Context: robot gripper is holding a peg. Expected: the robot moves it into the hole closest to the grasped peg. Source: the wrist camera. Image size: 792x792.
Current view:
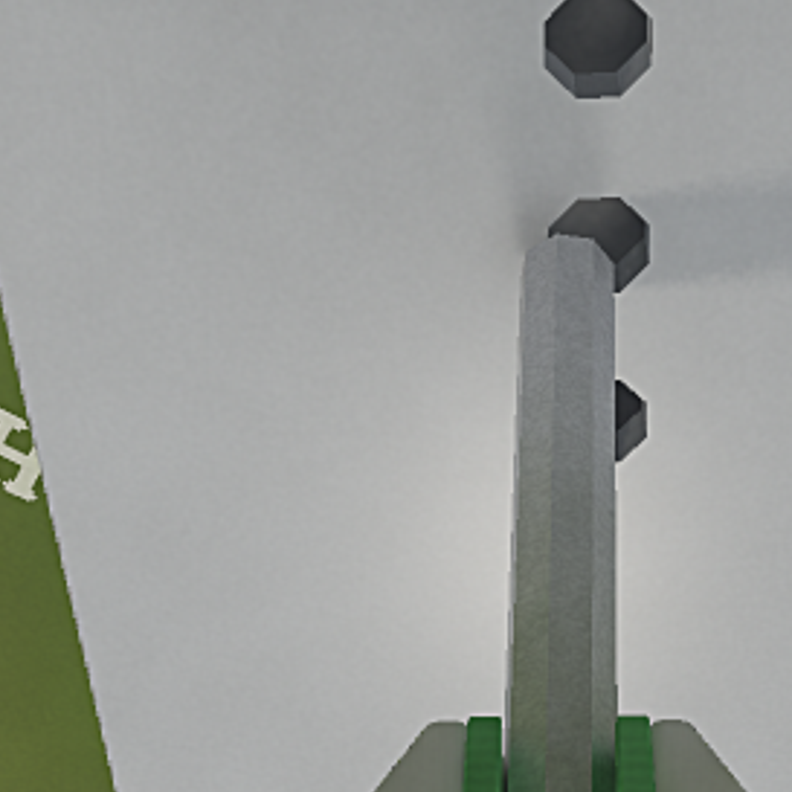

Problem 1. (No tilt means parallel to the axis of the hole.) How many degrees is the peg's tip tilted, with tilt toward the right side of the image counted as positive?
3.9°
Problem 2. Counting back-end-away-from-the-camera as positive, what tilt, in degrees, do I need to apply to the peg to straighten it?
-13.2 degrees
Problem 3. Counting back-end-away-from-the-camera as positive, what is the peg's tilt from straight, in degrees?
13.2 degrees
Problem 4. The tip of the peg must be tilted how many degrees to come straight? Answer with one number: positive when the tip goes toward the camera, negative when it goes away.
-13.2°
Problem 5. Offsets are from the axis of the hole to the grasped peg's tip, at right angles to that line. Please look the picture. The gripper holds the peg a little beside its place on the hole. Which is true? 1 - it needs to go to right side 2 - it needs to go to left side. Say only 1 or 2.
1
